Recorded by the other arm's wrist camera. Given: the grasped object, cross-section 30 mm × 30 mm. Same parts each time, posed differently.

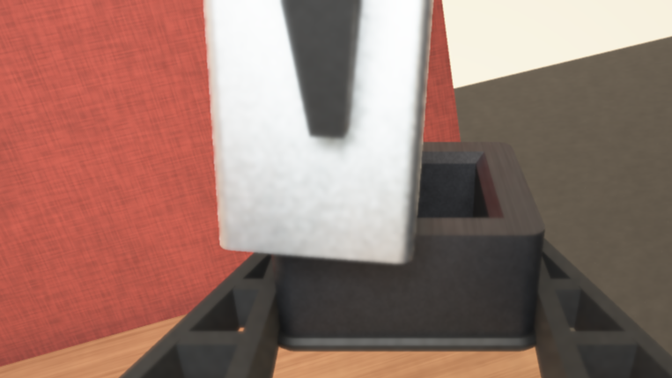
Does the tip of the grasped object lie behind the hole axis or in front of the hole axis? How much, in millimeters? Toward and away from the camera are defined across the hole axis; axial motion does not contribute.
19.9 mm in front
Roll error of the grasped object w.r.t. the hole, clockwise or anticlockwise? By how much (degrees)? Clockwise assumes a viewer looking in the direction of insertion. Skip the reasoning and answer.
3 degrees clockwise
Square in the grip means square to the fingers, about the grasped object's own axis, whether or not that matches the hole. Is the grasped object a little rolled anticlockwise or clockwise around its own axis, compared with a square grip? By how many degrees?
0 degrees
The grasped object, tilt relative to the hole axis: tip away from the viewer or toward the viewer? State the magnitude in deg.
2 degrees toward
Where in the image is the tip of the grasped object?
[329, 218]
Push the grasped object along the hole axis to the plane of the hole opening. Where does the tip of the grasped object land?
[329, 226]

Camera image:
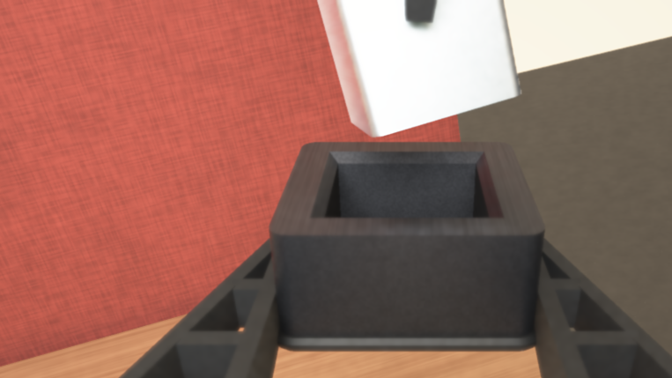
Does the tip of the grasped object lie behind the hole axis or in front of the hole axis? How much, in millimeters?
10.1 mm behind
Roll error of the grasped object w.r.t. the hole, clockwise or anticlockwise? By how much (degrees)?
14 degrees anticlockwise
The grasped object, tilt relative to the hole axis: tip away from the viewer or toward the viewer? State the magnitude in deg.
8 degrees toward
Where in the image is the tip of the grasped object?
[429, 108]
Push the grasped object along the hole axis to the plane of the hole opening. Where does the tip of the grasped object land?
[428, 163]

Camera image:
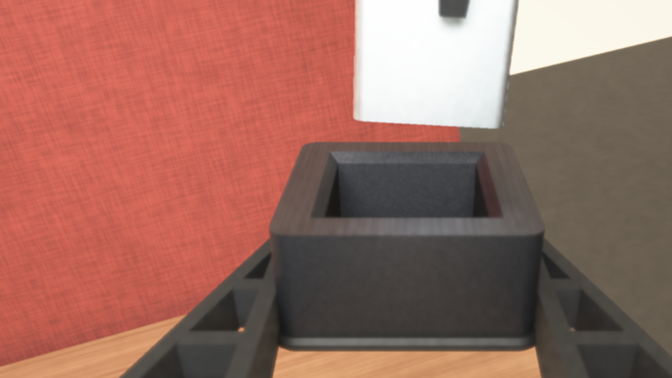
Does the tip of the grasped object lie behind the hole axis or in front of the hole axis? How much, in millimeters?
17.3 mm behind
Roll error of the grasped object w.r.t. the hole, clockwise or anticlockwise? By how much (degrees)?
0 degrees
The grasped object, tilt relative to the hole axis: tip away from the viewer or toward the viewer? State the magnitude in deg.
0 degrees
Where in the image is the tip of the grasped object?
[426, 103]
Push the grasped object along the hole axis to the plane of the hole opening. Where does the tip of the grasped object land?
[425, 151]

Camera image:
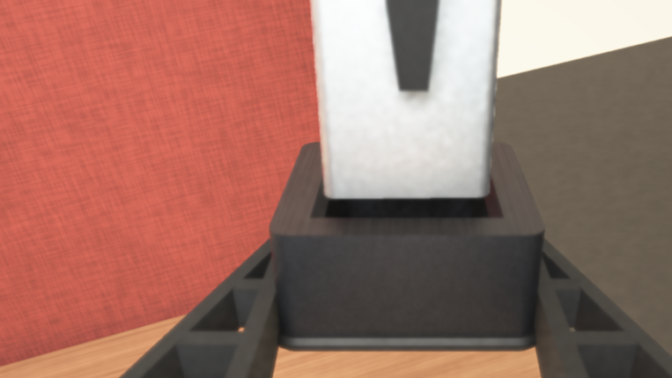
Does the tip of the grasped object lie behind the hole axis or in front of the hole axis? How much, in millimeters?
0.1 mm in front
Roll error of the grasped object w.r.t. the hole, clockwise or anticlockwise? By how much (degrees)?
1 degree anticlockwise
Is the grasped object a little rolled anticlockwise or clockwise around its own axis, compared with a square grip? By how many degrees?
5 degrees anticlockwise
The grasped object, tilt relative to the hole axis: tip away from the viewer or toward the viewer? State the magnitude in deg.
3 degrees away
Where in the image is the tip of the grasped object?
[405, 163]
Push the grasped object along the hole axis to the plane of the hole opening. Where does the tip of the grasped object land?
[405, 181]

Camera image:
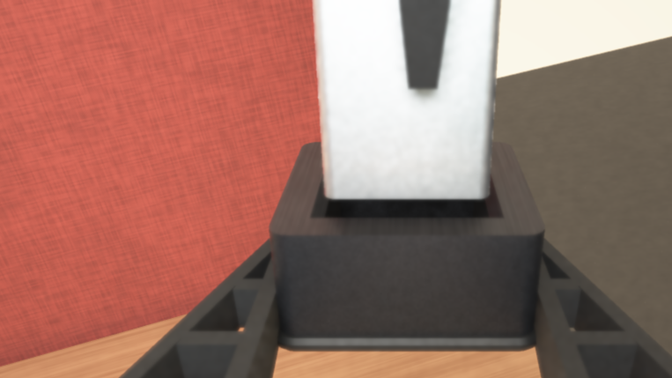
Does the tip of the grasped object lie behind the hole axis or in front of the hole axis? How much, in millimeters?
0.0 mm
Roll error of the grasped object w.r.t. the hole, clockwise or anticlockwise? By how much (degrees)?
0 degrees
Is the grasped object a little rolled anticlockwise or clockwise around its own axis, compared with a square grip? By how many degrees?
0 degrees
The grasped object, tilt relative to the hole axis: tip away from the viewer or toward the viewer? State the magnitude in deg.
0 degrees
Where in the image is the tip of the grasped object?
[406, 168]
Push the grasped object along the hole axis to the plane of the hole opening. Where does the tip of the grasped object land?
[406, 181]
